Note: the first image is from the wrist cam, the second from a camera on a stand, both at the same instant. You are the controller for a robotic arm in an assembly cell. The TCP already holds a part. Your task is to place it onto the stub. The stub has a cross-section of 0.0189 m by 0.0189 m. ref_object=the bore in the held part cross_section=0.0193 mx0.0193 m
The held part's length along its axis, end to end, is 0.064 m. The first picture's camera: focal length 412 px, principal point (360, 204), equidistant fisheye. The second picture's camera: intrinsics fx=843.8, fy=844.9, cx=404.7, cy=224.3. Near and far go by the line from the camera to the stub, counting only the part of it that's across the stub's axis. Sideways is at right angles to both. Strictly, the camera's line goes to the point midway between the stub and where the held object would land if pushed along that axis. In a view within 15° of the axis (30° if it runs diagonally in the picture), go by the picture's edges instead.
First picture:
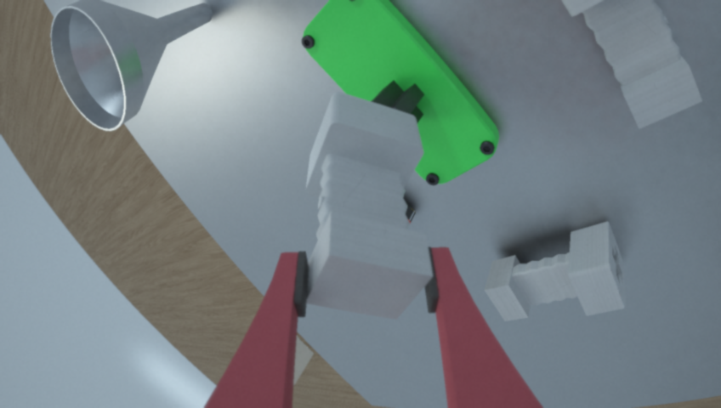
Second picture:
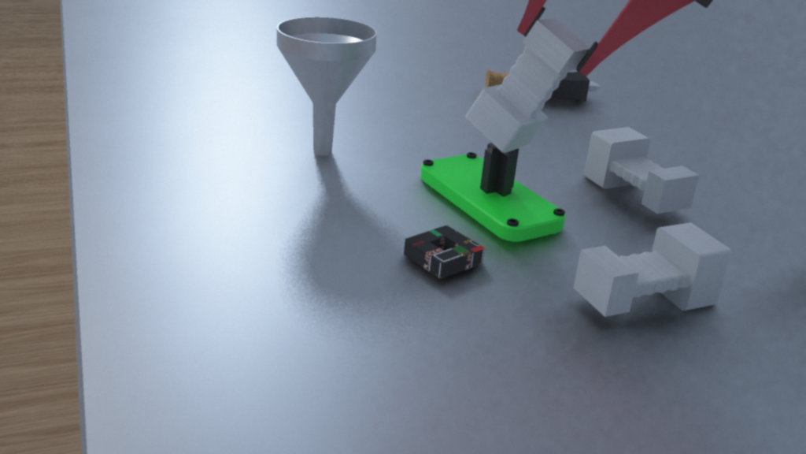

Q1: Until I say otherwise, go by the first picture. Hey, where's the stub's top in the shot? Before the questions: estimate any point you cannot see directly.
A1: (381, 128)
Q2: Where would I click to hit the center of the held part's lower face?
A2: (361, 138)
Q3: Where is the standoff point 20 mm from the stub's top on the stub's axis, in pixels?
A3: (358, 156)
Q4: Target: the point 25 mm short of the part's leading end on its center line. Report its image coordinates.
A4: (363, 184)
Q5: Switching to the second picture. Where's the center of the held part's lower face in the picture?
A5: (497, 130)
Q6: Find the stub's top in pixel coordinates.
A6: (502, 146)
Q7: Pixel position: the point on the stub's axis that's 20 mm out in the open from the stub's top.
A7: (507, 111)
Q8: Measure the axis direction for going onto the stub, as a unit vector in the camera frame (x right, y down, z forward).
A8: [-0.08, 0.88, 0.46]
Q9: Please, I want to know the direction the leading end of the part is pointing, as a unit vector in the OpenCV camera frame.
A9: [-0.47, 0.69, 0.55]
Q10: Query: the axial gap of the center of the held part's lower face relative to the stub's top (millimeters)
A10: 8.3
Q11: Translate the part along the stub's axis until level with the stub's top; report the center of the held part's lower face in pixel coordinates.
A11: (495, 145)
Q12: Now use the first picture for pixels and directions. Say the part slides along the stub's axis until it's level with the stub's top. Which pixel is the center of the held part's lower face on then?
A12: (370, 127)
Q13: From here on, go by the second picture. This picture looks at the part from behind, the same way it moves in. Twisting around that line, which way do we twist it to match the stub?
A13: Clockwise.
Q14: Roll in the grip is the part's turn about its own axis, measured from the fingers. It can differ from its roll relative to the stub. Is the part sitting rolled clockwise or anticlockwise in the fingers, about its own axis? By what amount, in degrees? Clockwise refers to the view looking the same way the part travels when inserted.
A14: 22° clockwise
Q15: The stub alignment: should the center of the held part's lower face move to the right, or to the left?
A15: right
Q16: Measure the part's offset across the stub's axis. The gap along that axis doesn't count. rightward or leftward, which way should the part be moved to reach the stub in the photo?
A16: rightward
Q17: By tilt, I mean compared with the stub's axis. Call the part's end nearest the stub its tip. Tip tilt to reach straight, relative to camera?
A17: 7° toward the camera.
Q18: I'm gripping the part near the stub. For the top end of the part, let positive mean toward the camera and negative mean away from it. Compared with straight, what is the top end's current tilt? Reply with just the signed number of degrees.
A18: 7
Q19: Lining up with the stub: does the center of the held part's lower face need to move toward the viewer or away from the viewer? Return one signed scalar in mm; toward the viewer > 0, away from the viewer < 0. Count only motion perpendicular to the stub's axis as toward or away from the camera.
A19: 0.1
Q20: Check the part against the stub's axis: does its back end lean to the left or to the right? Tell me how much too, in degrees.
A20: 25° right
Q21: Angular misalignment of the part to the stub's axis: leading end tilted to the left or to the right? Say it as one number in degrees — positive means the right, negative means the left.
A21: -25
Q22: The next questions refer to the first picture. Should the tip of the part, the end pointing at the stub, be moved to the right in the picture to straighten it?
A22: Yes
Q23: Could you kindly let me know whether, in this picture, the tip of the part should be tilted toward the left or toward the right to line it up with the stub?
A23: The tip should be tilted toward the right.
